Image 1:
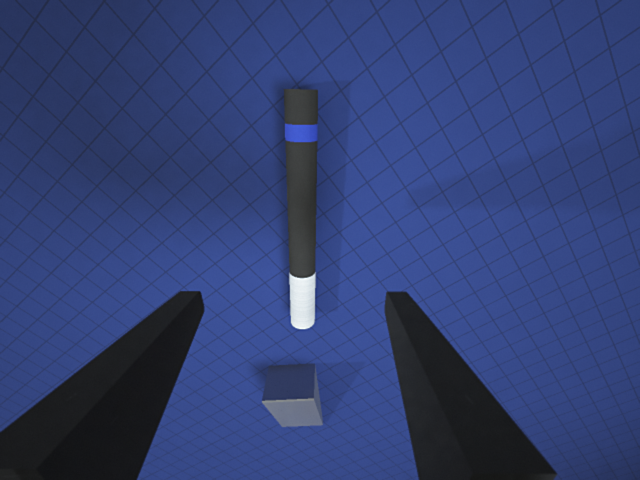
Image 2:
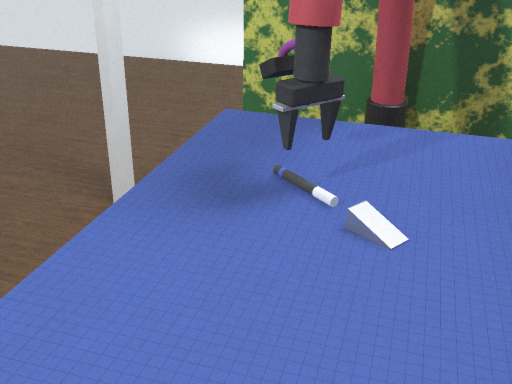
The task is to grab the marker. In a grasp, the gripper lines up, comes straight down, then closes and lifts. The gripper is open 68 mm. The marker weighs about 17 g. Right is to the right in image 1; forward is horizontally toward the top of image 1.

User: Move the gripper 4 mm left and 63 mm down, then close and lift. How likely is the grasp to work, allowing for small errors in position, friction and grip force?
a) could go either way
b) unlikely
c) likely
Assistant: a
